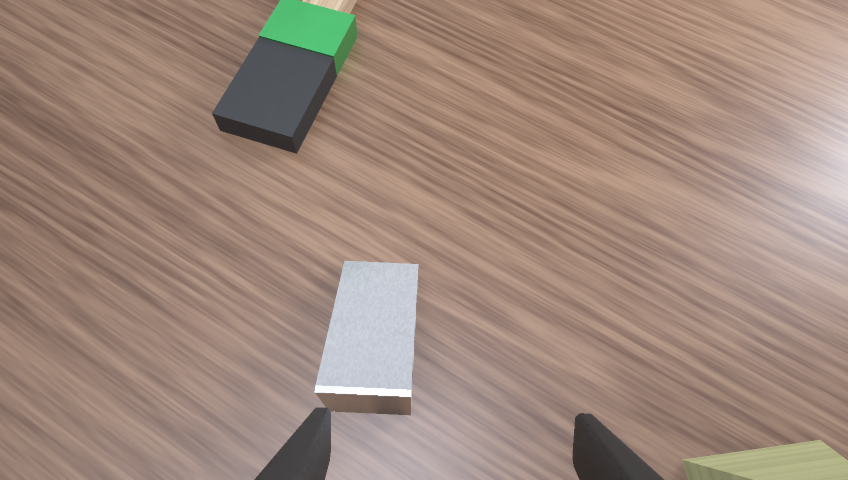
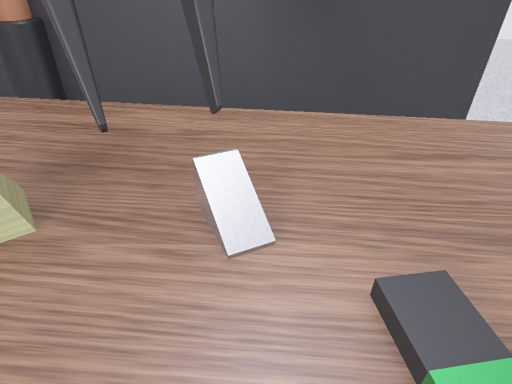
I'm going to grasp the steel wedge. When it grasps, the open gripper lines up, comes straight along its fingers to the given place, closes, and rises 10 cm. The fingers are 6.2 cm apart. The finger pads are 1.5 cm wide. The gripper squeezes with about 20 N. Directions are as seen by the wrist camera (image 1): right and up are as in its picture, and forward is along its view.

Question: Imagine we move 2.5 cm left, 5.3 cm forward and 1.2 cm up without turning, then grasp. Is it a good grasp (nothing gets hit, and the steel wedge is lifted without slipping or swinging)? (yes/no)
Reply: yes

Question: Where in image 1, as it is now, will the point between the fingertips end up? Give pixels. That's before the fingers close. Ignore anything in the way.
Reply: (371, 350)

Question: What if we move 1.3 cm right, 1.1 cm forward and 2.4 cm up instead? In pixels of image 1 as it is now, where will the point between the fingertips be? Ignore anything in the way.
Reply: (497, 332)

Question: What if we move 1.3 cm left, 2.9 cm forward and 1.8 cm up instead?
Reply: (405, 342)
